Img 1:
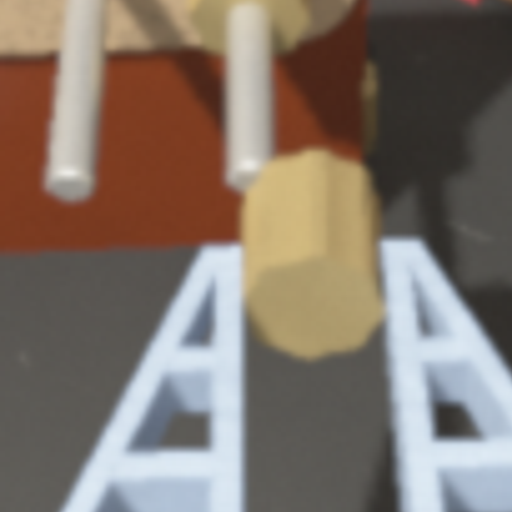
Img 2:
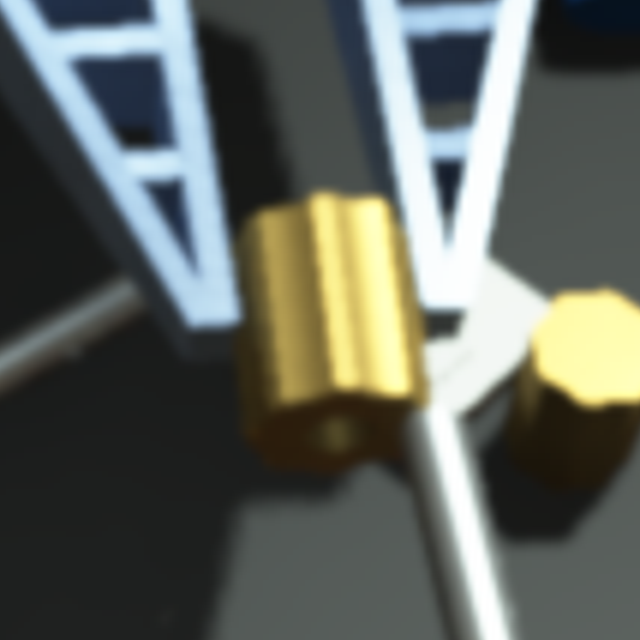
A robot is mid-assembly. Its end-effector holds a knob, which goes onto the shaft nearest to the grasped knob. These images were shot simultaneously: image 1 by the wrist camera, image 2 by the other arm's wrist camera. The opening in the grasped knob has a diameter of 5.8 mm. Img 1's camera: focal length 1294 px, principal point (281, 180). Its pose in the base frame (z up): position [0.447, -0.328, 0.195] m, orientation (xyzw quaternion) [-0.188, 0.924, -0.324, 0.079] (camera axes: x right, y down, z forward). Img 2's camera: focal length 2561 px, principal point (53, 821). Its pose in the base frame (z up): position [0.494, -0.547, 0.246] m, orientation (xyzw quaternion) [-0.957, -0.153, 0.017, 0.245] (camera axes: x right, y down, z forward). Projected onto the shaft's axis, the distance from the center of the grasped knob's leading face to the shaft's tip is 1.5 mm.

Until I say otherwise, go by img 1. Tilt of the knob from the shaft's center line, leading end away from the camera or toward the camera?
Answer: Away
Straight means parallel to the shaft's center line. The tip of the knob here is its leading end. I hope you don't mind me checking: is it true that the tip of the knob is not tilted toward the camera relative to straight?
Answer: Yes
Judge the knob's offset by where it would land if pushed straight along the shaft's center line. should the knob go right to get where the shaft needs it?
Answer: no
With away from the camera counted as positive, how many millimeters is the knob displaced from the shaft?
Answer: 2.2 mm
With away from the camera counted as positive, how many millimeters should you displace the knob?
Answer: -2.2 mm
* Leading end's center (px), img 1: (311, 200)
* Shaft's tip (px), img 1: (251, 180)
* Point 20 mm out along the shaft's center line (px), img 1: (254, 325)
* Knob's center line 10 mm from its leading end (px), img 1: (312, 259)
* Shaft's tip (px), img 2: (430, 425)
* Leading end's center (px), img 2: (340, 434)
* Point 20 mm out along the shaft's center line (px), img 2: (384, 236)
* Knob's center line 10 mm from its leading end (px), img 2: (326, 326)
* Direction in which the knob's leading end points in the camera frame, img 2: [0.08, 0.95, -0.30]
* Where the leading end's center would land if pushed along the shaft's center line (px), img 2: (343, 448)
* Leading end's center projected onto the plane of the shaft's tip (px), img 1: (311, 190)
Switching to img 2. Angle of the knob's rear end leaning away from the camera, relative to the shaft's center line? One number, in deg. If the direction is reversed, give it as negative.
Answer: -9
